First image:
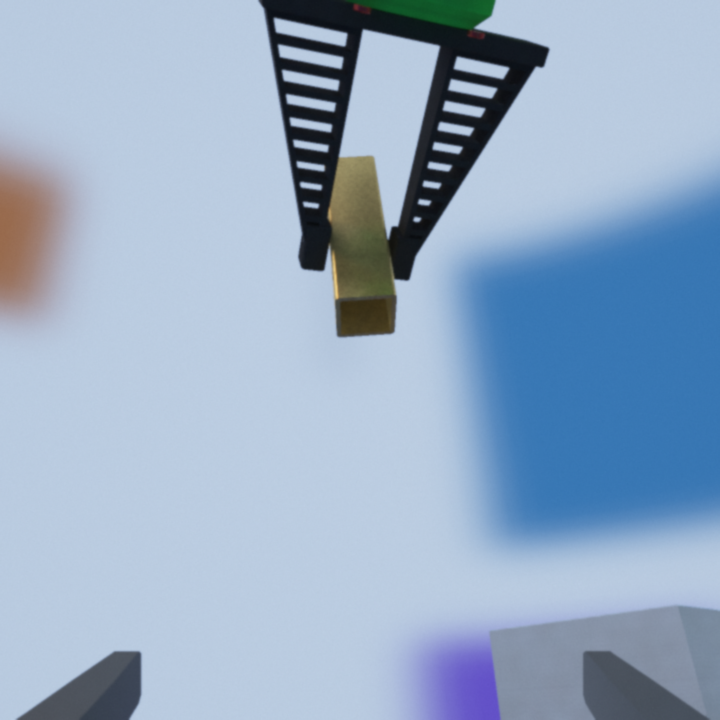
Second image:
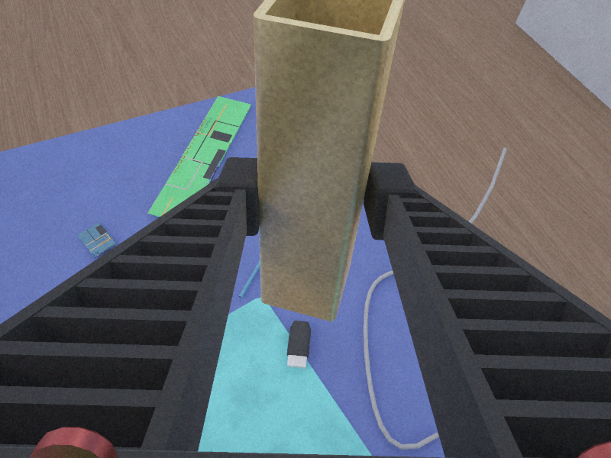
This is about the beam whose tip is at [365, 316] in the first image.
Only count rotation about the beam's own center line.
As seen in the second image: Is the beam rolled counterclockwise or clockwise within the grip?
Clockwise
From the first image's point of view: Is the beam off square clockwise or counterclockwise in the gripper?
Counterclockwise
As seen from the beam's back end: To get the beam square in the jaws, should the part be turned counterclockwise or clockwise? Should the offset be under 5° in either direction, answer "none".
Counterclockwise
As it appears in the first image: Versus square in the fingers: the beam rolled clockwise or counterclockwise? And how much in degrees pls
Counterclockwise, 15°
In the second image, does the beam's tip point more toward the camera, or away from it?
Away
